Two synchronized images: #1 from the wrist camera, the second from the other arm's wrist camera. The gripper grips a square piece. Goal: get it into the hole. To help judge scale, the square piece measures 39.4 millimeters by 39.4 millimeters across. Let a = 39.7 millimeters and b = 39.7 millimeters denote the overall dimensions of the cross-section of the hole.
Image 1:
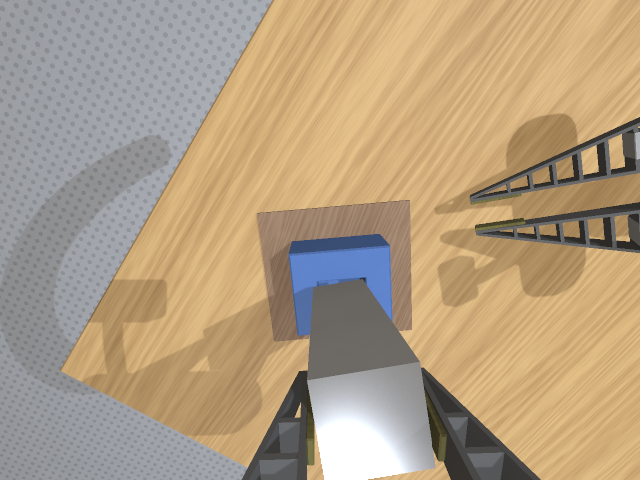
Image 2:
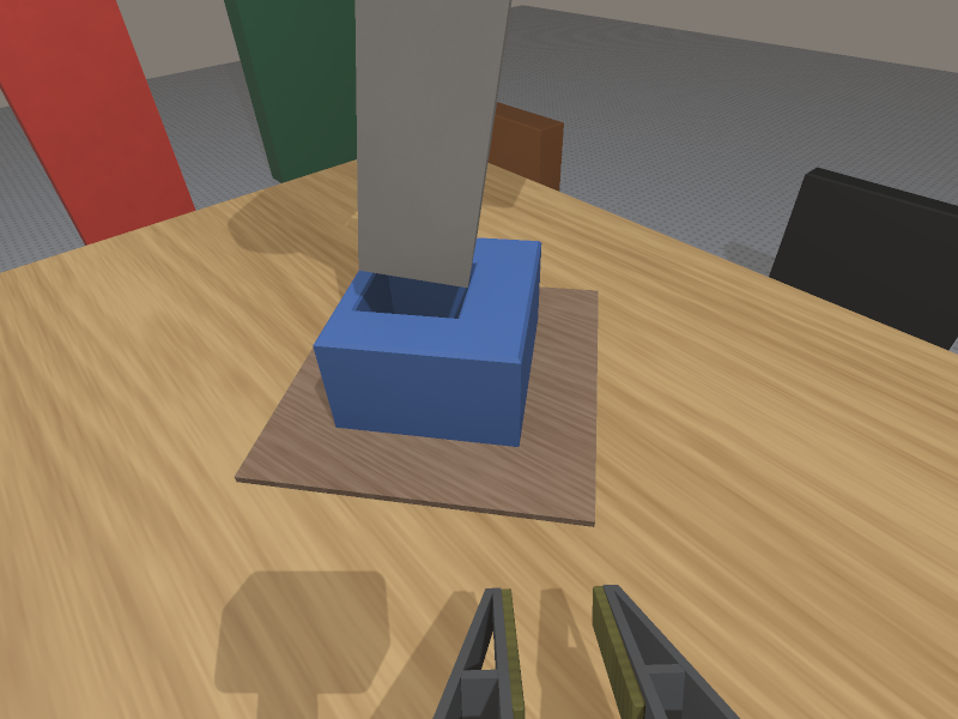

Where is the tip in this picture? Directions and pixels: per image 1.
(341, 307)
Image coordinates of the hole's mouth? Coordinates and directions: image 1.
(343, 302)
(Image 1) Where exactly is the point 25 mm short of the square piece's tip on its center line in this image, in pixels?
(344, 317)
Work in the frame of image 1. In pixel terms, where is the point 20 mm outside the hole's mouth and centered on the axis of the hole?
(345, 313)
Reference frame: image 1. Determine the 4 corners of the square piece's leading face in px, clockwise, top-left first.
(313, 287), (362, 278), (370, 327), (321, 335)
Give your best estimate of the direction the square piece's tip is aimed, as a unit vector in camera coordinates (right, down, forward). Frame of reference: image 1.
[-0.01, -0.08, 1.00]
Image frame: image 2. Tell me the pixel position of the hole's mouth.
(418, 283)
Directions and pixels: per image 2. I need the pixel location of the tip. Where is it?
(422, 250)
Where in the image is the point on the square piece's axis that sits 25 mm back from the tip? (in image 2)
(426, 189)
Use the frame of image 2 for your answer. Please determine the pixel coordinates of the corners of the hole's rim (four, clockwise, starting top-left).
(384, 255), (476, 261), (458, 317), (354, 309)
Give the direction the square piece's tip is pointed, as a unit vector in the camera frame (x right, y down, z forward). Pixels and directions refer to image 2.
[-0.13, 0.73, 0.67]
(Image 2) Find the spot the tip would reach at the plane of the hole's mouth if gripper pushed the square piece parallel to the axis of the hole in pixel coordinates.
(425, 281)
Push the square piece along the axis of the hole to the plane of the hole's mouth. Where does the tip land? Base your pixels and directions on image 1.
(340, 299)
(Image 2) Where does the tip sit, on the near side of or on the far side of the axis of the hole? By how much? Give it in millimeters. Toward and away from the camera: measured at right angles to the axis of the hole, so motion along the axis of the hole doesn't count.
1.2 mm to the far side
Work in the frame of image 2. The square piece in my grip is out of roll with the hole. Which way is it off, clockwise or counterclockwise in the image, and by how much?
Counterclockwise, by 5°.
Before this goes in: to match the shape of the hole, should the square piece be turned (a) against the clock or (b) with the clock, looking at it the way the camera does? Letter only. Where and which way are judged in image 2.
b
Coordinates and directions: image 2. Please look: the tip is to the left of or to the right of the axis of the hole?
right
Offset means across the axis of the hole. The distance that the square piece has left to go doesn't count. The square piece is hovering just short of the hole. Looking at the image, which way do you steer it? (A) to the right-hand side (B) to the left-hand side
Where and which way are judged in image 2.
B
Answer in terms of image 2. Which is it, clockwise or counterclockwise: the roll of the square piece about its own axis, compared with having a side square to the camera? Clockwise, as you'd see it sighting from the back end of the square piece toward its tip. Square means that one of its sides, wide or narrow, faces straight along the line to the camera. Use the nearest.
clockwise
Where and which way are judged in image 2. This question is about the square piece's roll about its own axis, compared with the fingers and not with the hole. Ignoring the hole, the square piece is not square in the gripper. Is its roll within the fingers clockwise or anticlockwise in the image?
Anticlockwise
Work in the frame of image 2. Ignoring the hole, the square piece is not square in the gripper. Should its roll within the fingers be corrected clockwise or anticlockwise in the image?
Clockwise
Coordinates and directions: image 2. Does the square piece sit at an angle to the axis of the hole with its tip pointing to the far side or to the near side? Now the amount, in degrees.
3° to the far side
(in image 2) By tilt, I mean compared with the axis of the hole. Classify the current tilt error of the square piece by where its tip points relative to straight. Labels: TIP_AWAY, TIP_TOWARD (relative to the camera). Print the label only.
TIP_AWAY
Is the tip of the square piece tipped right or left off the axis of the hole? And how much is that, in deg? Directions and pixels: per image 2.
9° left
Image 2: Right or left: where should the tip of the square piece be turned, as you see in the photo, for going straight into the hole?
right
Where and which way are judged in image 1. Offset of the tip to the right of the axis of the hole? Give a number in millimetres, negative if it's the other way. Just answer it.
-1.7
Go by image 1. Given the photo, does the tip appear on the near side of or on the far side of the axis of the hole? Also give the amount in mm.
2.5 mm to the near side
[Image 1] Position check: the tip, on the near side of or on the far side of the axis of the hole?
near side
